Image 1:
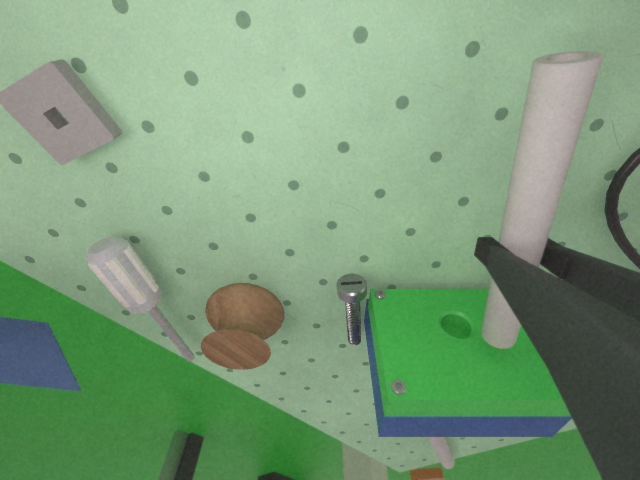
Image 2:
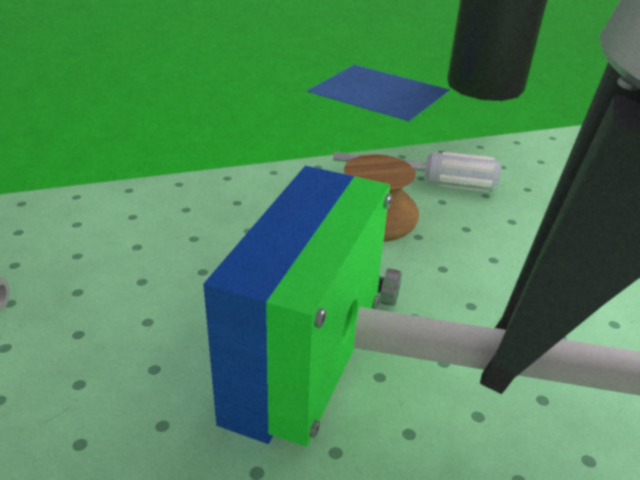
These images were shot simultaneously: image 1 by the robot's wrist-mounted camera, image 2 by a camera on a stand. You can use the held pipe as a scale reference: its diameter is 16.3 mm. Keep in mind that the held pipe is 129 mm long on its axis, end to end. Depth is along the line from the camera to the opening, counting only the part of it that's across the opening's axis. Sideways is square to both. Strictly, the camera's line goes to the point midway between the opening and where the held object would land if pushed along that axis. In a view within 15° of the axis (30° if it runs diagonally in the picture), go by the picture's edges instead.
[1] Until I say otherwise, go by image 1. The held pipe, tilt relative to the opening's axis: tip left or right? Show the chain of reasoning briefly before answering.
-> Tip at (498, 334)
50 mm back along its center line: (515, 264)
If it were straight, that would be at (537, 263)
The difference has a component of 19.8 px left
At about 2.74 px/mm, that's 19.8 / 2.74 = 7.2 mm
Its rear end leans asin(7.2 / 50) = 8° that way, so its tip points right
=> right

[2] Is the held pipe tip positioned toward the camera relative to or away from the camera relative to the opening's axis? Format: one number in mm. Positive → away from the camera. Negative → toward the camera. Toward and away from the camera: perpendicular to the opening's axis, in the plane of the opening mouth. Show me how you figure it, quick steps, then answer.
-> Image 1: tip at (498, 334), opening at (456, 324)
Image 2: tip at (356, 327), opening at (350, 321)
Let g be the gap along the axis, d the offset away from image 1's camera, and s the offset to the right in image 1
s ≈ 20.1 mm
In image 1 it looks 3.8 mm out along the axis: 0.68 g + 0.73 d - 0.05 s = 3.8
In image 2 it looks 3.3 mm out along the axis: 0.98 g + 0.02 d - 0.2 s = 3.3
Solving: g = 7.5 mm, d = -0.4 mm
=> -0.4
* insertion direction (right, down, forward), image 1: [0.00, 0.80, 0.60]
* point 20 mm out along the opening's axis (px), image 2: (395, 334)
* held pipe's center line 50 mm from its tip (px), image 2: (485, 348)
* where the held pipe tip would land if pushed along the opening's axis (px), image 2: (339, 322)
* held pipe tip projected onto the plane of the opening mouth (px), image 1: (493, 343)
